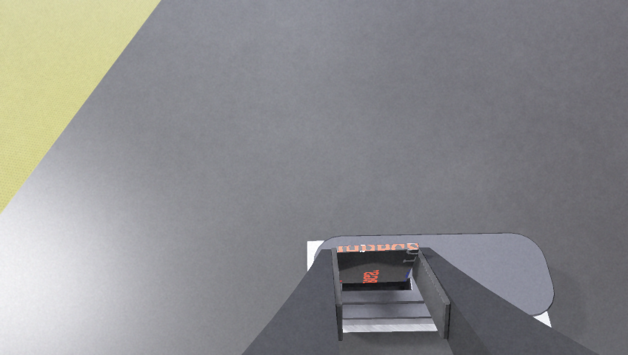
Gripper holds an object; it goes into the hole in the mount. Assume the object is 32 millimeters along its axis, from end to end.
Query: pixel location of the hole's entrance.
(376, 284)
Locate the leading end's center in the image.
(372, 279)
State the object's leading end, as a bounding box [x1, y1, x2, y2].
[339, 275, 406, 283]
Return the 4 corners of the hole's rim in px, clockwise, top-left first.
(341, 279), (410, 278), (411, 289), (342, 290)
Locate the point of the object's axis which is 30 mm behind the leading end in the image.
(377, 250)
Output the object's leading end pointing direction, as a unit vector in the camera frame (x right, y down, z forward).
[0.08, 0.51, 0.86]
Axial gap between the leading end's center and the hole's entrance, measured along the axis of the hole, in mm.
7 mm
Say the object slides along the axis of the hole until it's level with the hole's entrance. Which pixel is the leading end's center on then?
(370, 284)
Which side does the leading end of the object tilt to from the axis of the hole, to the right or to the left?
Right
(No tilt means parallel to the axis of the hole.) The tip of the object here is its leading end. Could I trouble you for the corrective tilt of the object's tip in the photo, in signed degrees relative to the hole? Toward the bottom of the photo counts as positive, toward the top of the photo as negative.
-3°
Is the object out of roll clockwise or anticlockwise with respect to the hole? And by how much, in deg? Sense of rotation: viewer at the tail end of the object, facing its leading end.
0°
